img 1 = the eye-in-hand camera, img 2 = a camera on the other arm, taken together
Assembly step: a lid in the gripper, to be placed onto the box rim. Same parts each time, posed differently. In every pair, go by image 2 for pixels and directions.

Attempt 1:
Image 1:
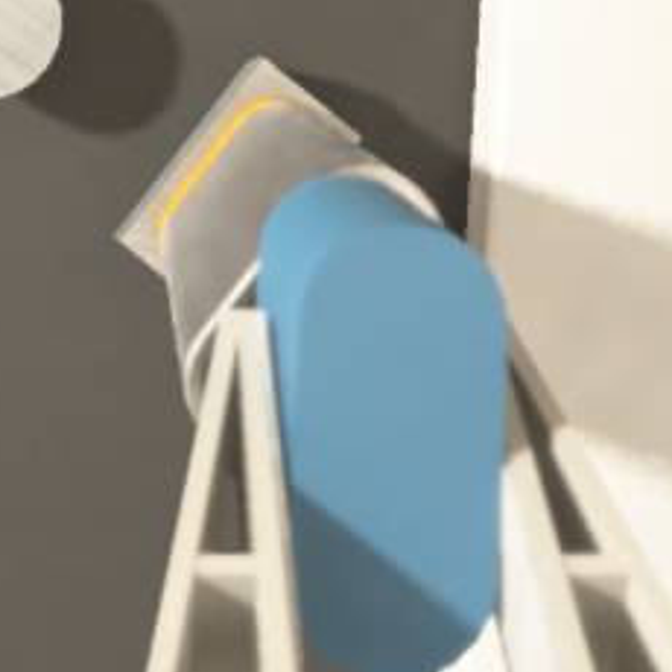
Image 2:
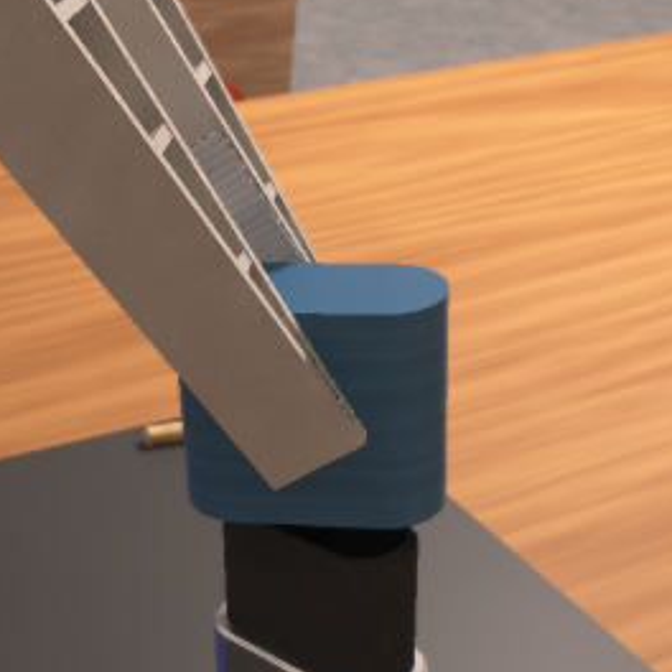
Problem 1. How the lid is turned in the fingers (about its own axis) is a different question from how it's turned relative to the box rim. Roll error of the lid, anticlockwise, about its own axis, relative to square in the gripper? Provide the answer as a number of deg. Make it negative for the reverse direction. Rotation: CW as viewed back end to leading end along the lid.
-4
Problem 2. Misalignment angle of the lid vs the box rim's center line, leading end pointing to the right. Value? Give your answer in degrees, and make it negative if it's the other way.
+2
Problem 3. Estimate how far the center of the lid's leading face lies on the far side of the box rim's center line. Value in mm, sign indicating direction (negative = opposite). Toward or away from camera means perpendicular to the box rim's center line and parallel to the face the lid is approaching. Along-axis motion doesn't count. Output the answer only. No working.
+0.3
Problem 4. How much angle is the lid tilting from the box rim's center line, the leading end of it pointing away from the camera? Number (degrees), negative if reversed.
+1
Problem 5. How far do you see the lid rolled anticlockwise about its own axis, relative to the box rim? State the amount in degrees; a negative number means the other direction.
+35
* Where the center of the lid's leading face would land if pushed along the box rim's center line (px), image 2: (316, 515)
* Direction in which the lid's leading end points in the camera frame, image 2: [0.06, 0.85, 0.53]

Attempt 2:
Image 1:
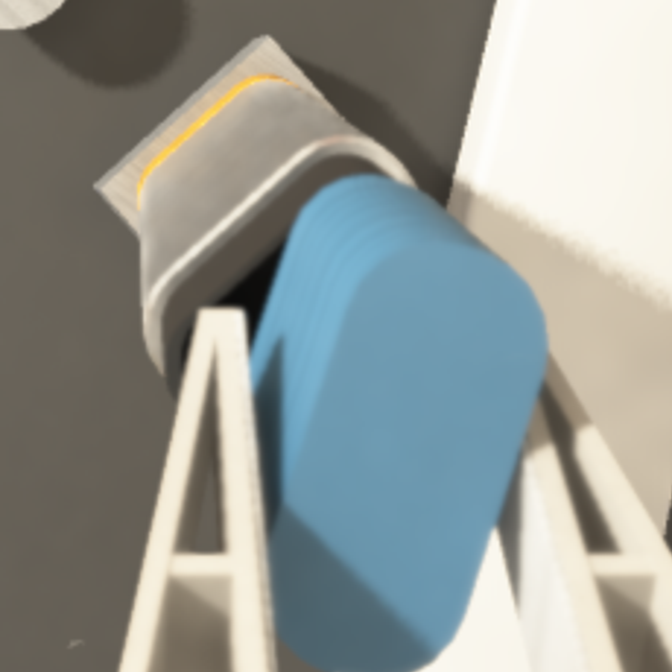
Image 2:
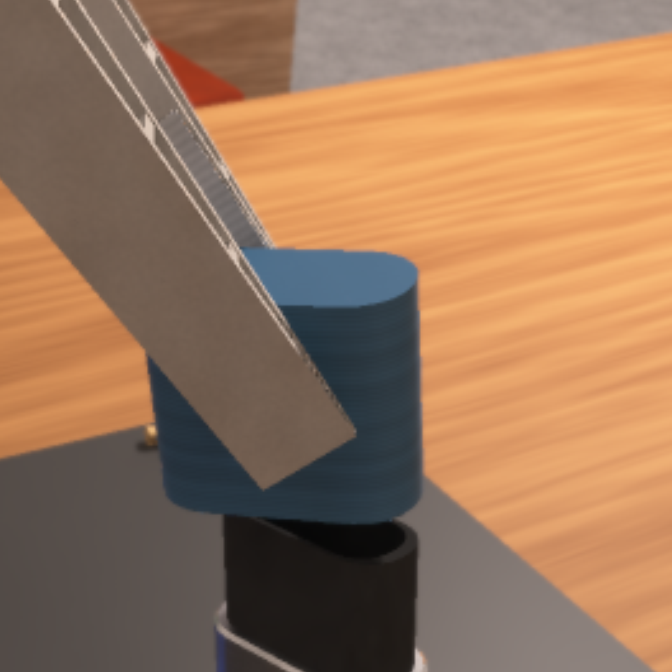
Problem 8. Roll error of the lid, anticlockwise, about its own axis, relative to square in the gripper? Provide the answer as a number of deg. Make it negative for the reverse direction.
-19
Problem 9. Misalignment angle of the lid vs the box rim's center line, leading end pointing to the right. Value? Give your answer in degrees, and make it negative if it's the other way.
+3
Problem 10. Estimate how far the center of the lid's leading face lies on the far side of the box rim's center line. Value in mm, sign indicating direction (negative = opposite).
-3.2
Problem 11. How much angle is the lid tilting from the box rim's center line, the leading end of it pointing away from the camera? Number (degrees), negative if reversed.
+3
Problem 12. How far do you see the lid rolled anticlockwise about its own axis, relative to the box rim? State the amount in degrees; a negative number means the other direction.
+30
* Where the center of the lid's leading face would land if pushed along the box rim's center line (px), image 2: (293, 528)
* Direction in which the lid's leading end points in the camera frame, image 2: [0.09, 0.83, 0.55]
